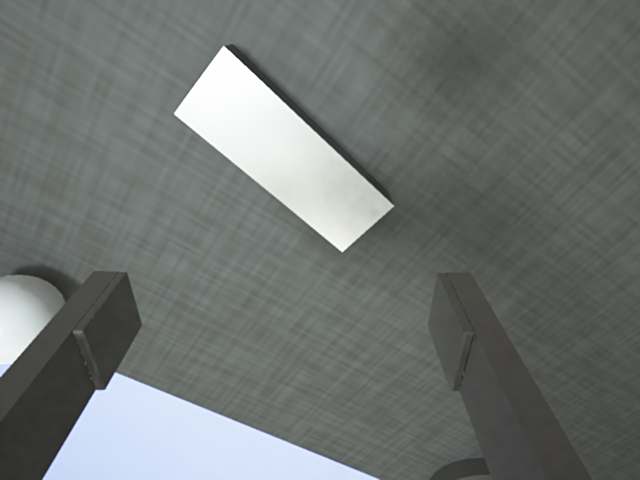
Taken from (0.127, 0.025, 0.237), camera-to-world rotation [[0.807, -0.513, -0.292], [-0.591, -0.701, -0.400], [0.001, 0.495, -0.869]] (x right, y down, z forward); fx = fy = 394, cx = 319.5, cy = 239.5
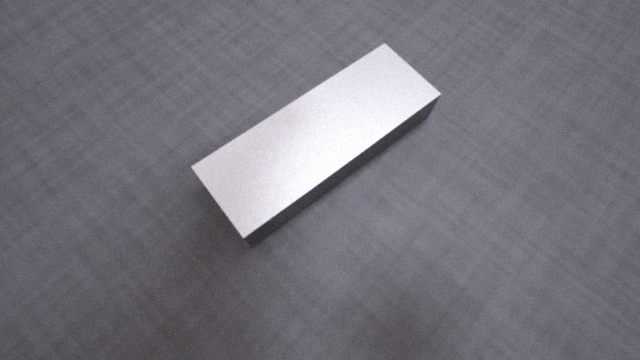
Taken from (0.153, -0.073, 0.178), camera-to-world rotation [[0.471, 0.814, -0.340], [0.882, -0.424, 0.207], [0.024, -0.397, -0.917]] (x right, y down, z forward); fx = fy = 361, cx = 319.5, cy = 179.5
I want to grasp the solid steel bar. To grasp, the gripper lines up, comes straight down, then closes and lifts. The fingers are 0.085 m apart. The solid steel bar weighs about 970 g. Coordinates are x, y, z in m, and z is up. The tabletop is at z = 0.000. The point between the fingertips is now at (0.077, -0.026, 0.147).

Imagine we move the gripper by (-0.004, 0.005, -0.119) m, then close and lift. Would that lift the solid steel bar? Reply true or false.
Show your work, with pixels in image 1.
Open fingertips: (211, 160) and (367, 161)
Their height above the table: 0.029 m
Way in: clear.
Between the pads: nothing. They close 0.006 m short of it.
Answer: false

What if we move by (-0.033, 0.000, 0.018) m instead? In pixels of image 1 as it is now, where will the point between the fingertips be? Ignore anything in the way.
(185, 396)

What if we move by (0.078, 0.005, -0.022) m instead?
(500, 105)

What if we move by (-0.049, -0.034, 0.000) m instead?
(236, 424)

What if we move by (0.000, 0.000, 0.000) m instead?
(283, 298)

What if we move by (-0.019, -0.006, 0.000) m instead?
(247, 340)

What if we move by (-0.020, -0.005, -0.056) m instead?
(266, 248)

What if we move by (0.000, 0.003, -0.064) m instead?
(290, 200)

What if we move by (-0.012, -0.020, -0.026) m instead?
(298, 305)
